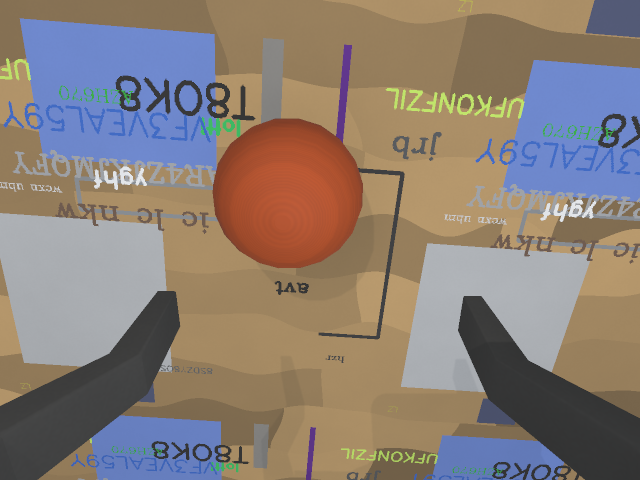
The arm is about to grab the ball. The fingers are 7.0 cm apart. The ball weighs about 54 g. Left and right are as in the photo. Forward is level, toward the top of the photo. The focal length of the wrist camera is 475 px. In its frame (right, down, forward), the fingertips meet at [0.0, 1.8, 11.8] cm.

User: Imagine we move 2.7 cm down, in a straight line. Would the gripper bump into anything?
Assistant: No

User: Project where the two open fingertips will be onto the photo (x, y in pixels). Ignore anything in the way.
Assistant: [203, 260] and [436, 263]

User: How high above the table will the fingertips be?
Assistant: 7.0 cm
